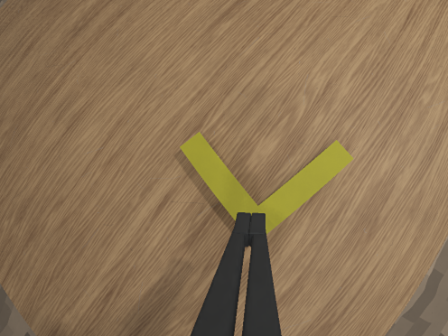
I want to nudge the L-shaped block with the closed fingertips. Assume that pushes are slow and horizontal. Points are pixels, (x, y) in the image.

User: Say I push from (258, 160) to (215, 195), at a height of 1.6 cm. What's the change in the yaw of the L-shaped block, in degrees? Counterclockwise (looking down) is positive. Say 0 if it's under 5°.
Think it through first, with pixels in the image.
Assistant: In the image, it goes mostly left.
The center of mass is at (262, 186).
The push's line passes above the center of mass.
Pushing left, above the center of mass, turns it counterclockwise.
Answer: 15
